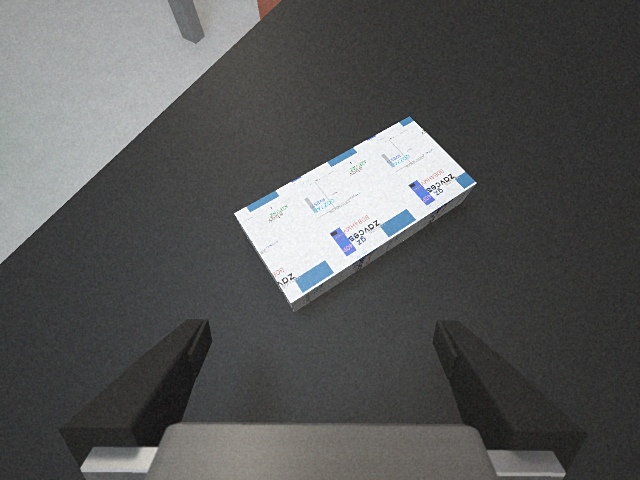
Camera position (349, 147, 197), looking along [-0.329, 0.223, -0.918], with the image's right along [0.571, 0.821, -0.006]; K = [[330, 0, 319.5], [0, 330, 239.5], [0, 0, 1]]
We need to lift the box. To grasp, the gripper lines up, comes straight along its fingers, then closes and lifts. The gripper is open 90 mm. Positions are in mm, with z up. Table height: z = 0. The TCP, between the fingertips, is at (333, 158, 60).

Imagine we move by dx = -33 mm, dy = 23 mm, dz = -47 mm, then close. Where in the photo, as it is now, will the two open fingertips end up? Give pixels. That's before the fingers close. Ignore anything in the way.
(244, 270) and (398, 271)

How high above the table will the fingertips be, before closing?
13 mm

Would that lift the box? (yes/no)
no
